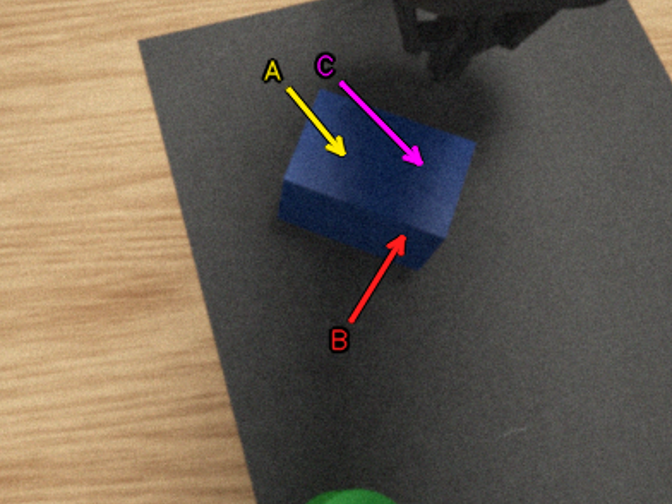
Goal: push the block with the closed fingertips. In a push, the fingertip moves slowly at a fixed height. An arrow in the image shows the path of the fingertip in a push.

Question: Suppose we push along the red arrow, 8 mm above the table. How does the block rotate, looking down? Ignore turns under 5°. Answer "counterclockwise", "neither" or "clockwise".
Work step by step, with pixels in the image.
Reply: The push goes from (351, 320) to (402, 238).
In the image, it goes mostly up.
The center of mass is at (370, 182). Projected to the push's height, it's at (364, 196).
The push's line passes right of the center of mass.
Pushing up, right of the center of mass, turns it counterclockwise.
Answer: counterclockwise
